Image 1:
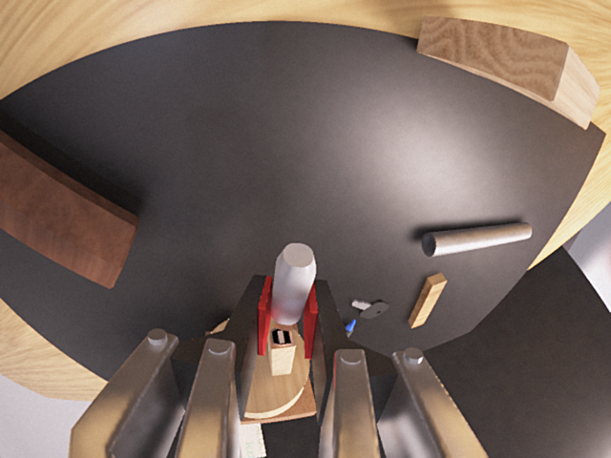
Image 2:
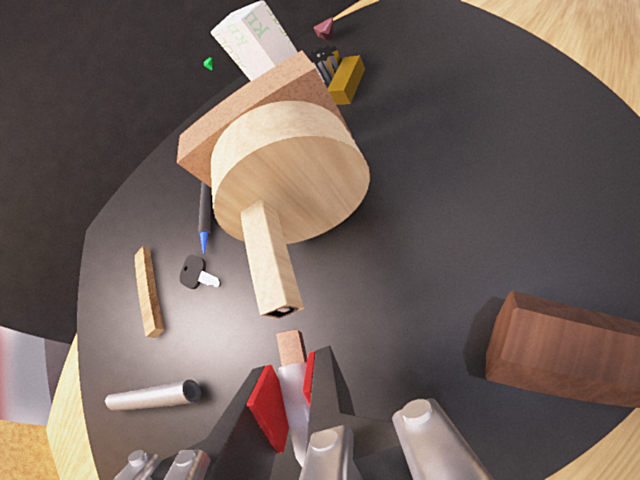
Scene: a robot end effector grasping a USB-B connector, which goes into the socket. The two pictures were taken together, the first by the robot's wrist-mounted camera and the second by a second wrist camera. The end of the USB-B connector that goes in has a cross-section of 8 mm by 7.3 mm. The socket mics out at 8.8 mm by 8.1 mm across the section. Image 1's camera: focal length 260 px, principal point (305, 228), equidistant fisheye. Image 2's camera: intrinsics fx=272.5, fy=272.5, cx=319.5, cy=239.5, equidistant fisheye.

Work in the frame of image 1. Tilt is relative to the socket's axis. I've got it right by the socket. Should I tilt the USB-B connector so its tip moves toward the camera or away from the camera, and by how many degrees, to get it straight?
Tip toward the camera, 4°
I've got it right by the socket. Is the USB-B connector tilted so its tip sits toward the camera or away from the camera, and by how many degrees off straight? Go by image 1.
Tip away from the camera, 4°
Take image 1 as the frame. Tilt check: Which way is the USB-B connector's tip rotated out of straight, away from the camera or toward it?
The tip is rotated 4° away from the camera.
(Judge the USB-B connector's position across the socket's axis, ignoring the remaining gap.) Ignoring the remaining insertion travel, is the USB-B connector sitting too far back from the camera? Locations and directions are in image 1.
Yes.
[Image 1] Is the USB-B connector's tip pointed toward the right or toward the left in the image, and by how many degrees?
Toward the left, 4°
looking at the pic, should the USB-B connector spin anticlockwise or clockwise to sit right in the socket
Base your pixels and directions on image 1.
anticlockwise
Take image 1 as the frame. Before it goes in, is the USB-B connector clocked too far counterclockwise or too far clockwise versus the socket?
clockwise
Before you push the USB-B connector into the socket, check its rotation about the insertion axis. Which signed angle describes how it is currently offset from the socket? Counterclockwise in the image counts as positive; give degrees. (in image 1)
-13°
